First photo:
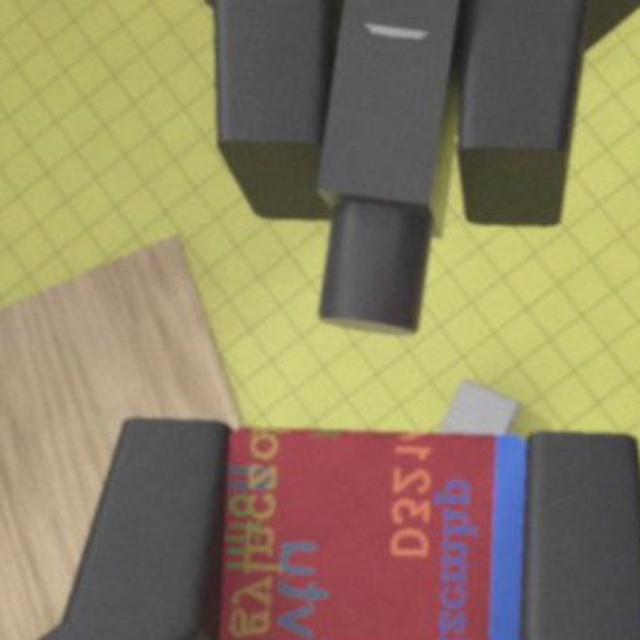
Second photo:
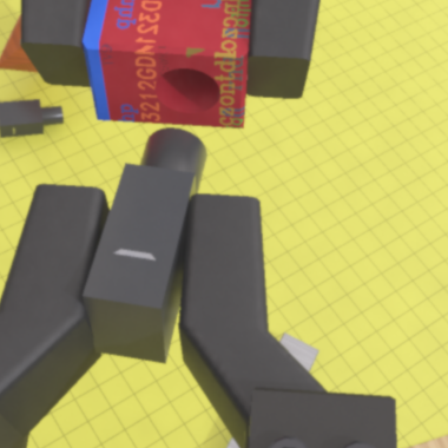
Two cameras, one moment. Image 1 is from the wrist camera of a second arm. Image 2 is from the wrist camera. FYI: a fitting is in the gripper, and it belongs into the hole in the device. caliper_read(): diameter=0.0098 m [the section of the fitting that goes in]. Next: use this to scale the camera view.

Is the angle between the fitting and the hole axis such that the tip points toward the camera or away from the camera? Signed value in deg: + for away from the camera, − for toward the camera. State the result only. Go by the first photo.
4

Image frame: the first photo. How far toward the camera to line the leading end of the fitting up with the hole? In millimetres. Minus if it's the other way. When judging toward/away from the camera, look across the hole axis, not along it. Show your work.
The first photo: tip at (367, 327), hole at (354, 438)
The second photo: tip at (177, 147), hole at (187, 91)
Let g be the gap along the axis, d the offset away from the first photo's camera, and s the offset to the right in the first photo
s ≈ 0.8 mm
In the first photo it looks 10.7 mm out along the axis: 1.0 g - 0.09 d = 10.7
In the second photo it looks 9.0 mm out along the axis: 0.75 g + 0.65 d + 0.16 s = 9.0
Solving: g = 10.8 mm, d = 1.2 mm
Answer: 1.2

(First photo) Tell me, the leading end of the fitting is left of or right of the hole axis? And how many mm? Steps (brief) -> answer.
Tip at (367, 327), hole at (354, 438)
Gap along the axis ≈ 10.8 mm
Pushed straight in, it lands at (362, 439)
Its miss has a component of 8.8 px right
Scale that way ≈ 10.63 px/mm
Offset = 8.8 / 10.63 = 0.8 mm
Answer: Right, 0.8 mm
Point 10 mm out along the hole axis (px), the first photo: (358, 333)
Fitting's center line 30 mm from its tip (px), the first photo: (411, 18)
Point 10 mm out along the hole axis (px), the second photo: (181, 139)
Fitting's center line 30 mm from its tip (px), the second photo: (132, 311)
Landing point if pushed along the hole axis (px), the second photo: (183, 96)
